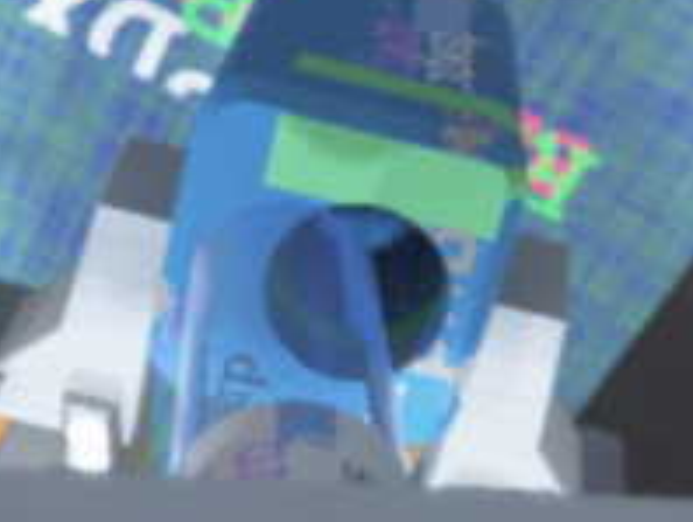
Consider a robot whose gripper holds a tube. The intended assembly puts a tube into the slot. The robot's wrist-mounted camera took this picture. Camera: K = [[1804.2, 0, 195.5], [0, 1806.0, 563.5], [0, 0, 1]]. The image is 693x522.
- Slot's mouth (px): (356, 294)
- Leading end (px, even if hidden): (282, 287)
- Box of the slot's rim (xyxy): [263, 203, 450, 381]
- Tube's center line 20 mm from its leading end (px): (284, 361)
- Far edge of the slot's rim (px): (337, 379)
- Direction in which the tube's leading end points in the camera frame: [0.03, -0.48, 0.88]
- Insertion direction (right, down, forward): [0.13, -0.47, 0.87]
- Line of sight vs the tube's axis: 19.8°
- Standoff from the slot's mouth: 10.7 mm
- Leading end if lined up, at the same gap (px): (351, 329)
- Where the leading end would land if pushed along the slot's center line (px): (291, 254)
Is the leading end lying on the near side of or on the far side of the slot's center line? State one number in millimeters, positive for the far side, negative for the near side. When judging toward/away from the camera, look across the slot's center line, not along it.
-3.0
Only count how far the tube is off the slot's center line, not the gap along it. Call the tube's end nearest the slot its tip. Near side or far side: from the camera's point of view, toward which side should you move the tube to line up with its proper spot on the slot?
Far side
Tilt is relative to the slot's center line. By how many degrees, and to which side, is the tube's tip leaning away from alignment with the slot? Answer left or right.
5.7 degrees, left
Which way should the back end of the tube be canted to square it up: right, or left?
It should be canted left.
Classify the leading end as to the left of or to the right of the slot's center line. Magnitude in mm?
7.8 mm left
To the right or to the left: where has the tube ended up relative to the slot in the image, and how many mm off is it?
To the left, 7.8 mm
